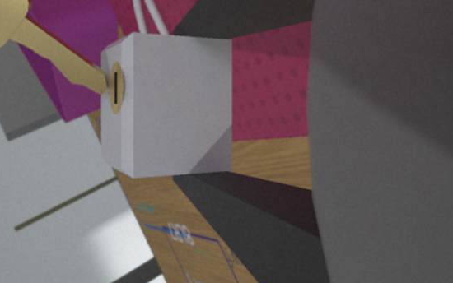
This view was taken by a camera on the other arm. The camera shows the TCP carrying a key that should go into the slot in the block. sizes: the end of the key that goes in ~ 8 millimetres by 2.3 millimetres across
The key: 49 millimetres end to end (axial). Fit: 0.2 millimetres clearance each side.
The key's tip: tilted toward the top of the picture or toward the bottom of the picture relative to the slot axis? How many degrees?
down, 34 deg
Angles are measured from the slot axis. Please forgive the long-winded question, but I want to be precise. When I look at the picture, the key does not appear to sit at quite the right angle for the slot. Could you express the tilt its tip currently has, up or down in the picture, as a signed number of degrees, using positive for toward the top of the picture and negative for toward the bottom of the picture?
-34°
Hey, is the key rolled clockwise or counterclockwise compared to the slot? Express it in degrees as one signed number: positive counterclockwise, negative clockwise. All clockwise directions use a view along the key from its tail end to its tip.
-37
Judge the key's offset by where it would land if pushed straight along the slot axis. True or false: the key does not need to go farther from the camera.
True
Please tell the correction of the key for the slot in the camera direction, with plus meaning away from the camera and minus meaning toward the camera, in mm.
-7.0 mm
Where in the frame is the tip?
[105, 90]
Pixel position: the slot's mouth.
[115, 88]
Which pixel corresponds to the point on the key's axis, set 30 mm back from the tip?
[9, 21]
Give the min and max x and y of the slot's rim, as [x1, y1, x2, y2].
[114, 71, 117, 104]
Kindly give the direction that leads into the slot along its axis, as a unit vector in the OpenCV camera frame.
[0.91, 0.00, 0.41]
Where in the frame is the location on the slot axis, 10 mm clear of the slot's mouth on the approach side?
[77, 87]
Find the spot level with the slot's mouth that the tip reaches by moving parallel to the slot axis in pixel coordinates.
[109, 90]
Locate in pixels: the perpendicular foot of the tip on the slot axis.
[111, 88]
